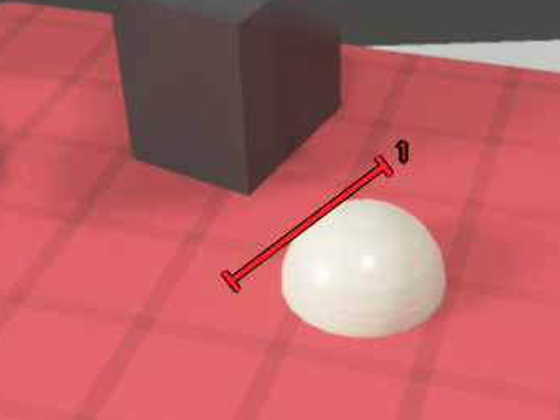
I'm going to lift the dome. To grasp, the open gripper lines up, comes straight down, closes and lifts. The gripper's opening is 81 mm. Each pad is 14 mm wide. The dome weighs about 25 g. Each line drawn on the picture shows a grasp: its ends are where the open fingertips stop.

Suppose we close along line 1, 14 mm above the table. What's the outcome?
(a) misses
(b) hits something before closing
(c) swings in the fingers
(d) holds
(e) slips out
e
